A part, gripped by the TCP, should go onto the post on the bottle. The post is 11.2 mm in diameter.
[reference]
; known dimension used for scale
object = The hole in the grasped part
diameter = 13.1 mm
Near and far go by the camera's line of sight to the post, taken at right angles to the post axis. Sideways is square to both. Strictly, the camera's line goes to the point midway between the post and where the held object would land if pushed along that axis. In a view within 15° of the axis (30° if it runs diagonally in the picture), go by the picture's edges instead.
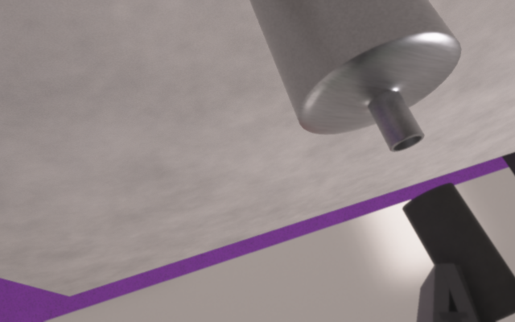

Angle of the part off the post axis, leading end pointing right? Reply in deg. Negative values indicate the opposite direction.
-4

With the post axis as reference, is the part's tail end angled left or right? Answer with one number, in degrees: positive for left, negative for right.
-4

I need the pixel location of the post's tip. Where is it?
(407, 143)

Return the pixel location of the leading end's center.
(426, 196)

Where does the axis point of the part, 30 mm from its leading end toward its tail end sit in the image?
(495, 307)

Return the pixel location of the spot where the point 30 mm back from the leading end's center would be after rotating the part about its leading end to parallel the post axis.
(488, 310)

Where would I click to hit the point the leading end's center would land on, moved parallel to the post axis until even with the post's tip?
(400, 147)
